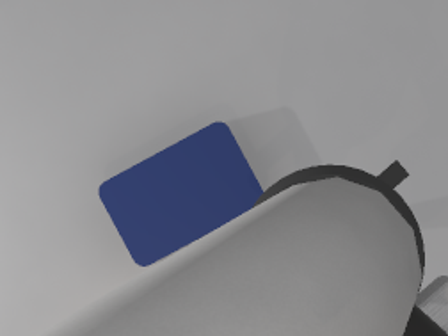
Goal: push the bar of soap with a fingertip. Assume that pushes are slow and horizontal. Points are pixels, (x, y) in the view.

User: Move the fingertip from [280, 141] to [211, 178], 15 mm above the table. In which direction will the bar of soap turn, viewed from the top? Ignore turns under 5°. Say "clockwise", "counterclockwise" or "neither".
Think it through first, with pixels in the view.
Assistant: In the view, it goes mostly left.
The center of mass is at [182, 193].
The push's line passes through the center of mass.
Pushing left, through the center of mass, slides it with almost no turn.
Answer: neither
